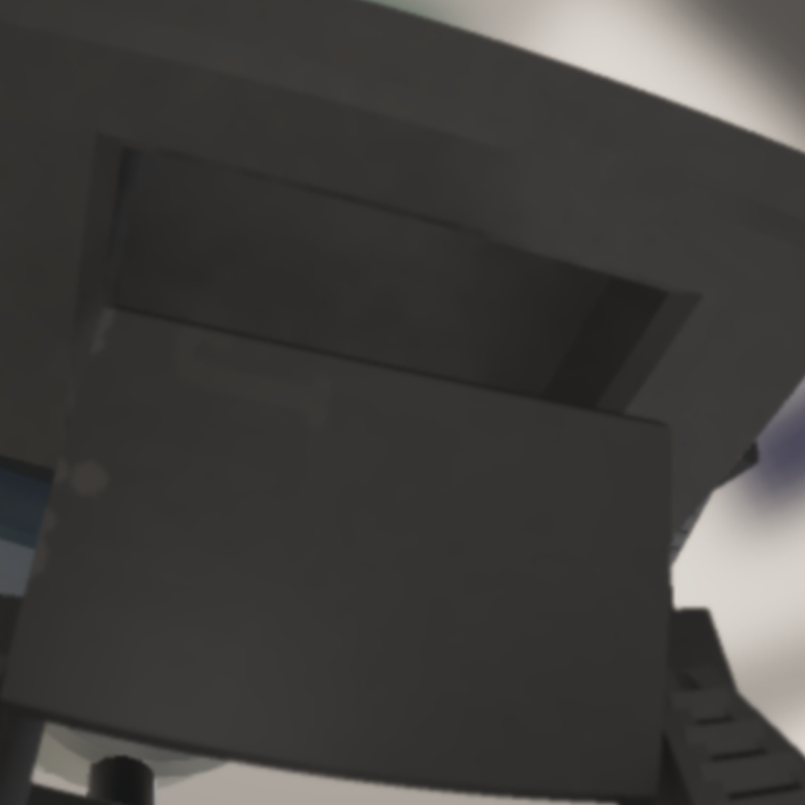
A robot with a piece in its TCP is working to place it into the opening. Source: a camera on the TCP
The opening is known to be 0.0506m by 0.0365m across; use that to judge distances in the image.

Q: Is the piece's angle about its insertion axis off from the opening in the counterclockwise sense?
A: Yes.

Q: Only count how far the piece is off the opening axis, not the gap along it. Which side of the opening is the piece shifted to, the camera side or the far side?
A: The camera side, 3.6 mm.

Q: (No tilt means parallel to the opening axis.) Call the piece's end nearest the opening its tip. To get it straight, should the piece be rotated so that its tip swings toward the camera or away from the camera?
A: Away from the camera

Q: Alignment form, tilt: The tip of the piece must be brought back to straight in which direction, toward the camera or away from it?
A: The tip must be brought back 21° away from the camera.

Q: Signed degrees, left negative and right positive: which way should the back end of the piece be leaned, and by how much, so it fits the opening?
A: +6°

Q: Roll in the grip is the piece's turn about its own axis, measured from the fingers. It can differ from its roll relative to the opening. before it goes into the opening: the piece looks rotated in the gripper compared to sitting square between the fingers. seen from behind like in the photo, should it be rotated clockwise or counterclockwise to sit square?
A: counterclockwise

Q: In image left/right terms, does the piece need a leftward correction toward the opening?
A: Yes

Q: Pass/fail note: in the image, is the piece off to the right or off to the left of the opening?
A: Off to the right

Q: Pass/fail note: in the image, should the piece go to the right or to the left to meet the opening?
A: To the left
